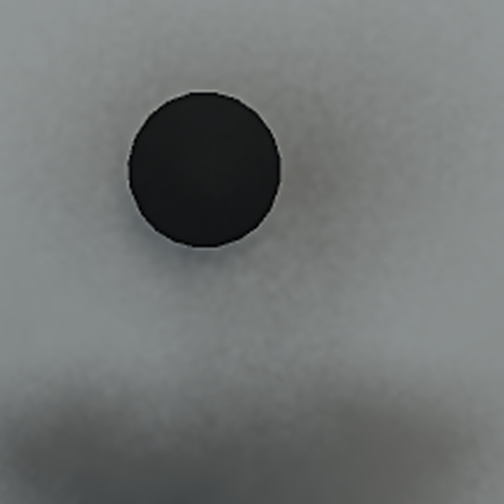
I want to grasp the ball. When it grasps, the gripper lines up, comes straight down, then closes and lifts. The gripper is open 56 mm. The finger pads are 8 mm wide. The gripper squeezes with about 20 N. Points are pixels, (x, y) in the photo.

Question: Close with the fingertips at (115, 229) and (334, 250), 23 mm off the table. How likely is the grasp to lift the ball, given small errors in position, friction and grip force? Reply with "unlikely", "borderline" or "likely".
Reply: unlikely
